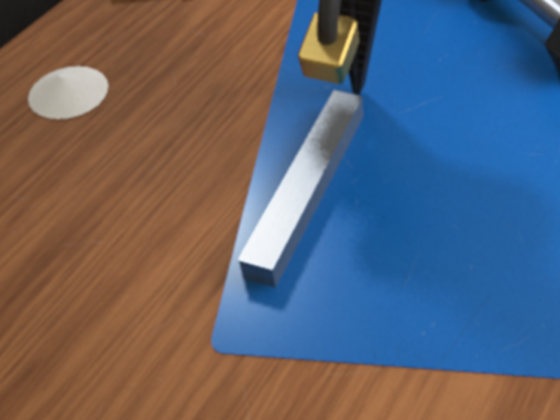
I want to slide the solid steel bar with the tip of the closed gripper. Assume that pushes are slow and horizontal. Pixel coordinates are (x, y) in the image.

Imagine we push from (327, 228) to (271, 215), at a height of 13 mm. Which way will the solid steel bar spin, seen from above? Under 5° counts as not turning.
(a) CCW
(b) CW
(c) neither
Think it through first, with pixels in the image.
In the image, it goes mostly left.
The center of mass is at (307, 181).
The push's line passes below the center of mass.
Pushing left, below the center of mass, turns it clockwise.
Answer: b
